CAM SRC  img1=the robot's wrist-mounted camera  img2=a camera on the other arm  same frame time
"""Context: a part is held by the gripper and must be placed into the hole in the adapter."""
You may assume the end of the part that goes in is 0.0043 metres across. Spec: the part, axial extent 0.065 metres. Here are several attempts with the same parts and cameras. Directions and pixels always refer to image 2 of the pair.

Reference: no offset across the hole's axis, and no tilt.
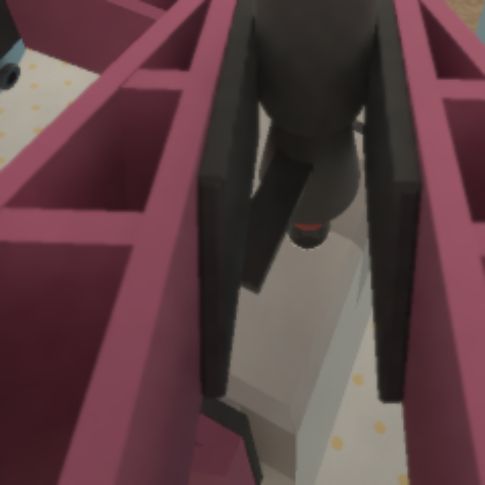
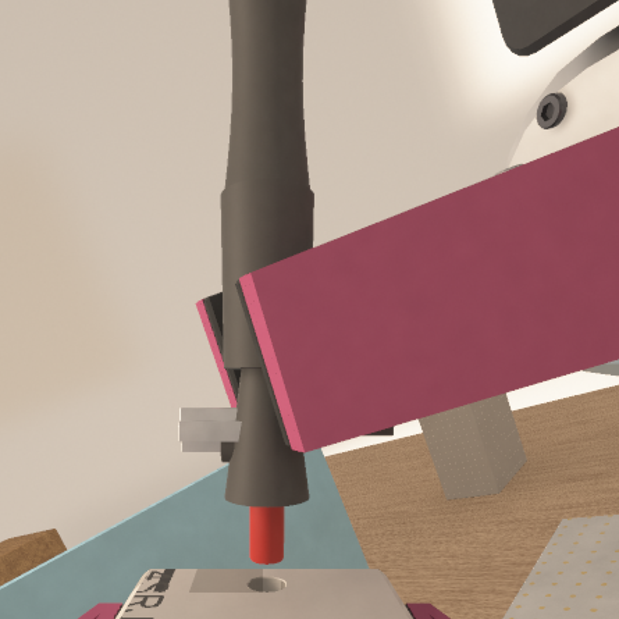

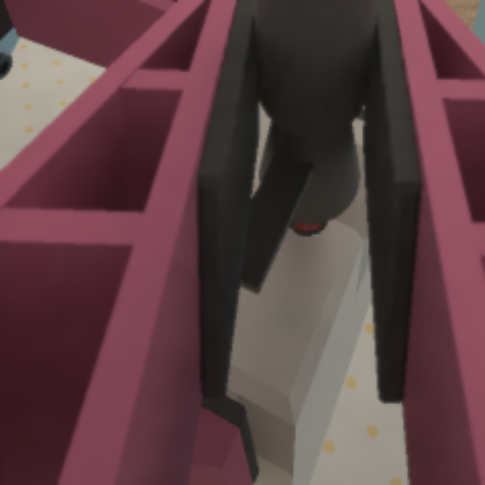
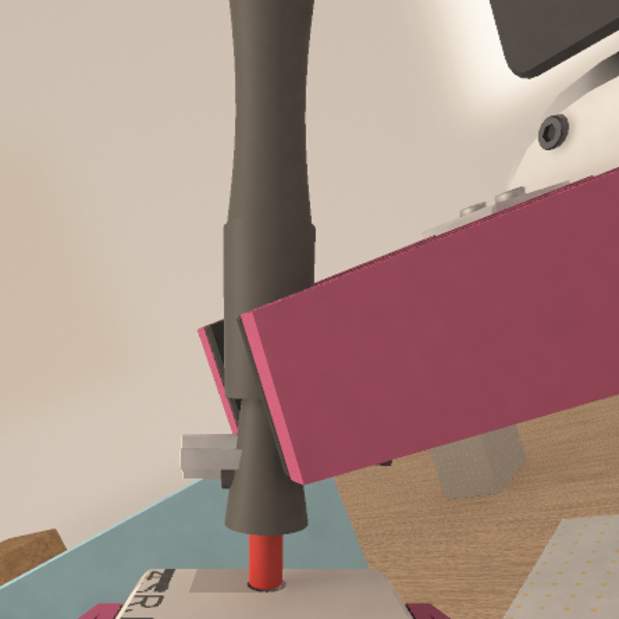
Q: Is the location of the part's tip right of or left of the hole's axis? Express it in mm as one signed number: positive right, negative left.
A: -0.2
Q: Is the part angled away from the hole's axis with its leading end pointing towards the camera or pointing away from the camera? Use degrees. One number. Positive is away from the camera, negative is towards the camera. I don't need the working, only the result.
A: 0
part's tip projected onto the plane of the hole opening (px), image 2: (265, 583)

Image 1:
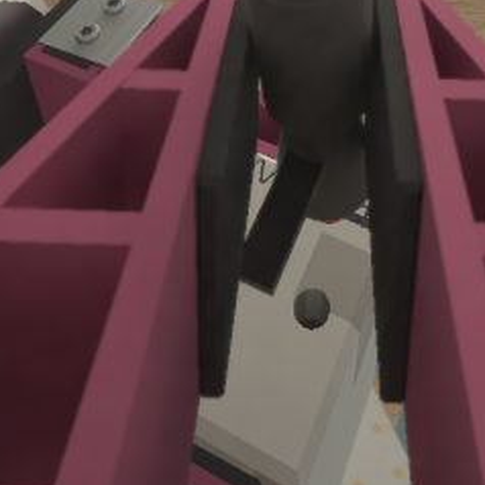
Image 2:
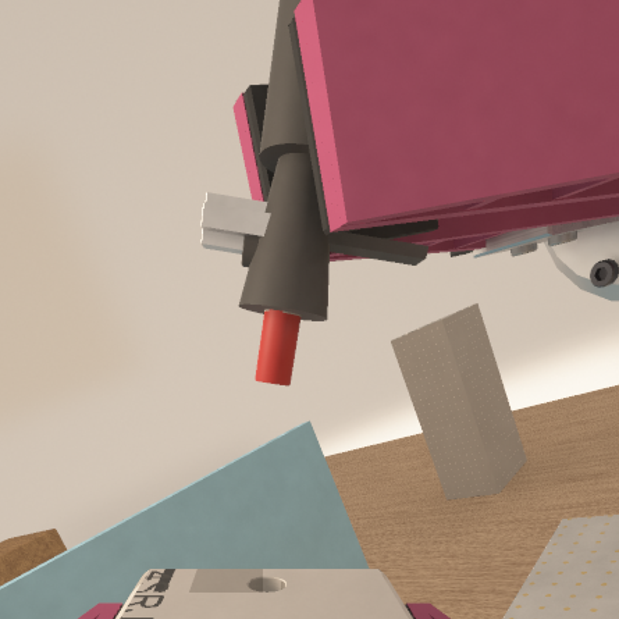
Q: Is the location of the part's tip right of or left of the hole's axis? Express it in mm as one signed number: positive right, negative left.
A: 0.6
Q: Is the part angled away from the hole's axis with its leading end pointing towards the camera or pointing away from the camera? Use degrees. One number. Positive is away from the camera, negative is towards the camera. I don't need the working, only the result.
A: 1
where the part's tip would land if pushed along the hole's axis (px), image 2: (271, 578)

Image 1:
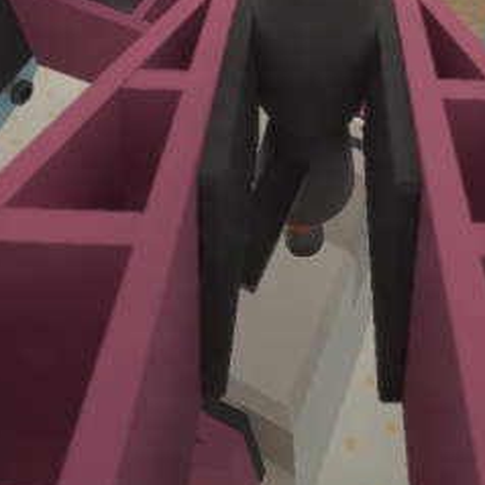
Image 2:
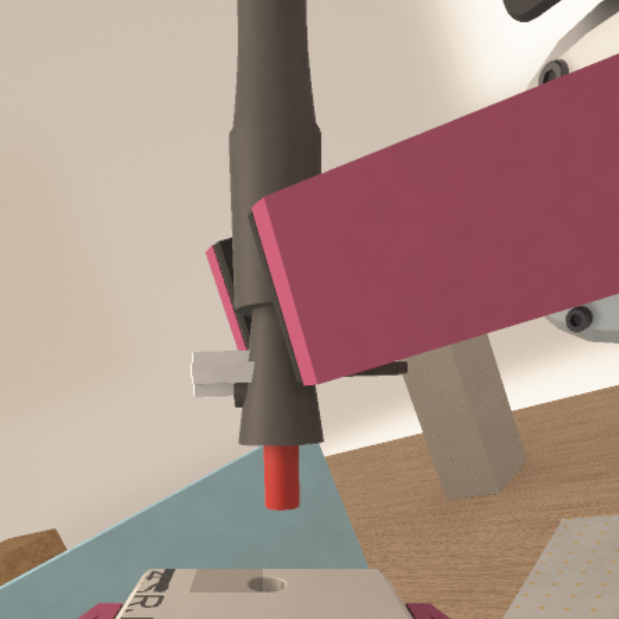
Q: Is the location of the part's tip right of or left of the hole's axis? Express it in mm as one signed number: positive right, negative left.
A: 1.9
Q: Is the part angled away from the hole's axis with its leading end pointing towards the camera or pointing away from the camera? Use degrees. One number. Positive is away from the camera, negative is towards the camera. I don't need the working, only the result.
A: -2
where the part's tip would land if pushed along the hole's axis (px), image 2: (281, 581)
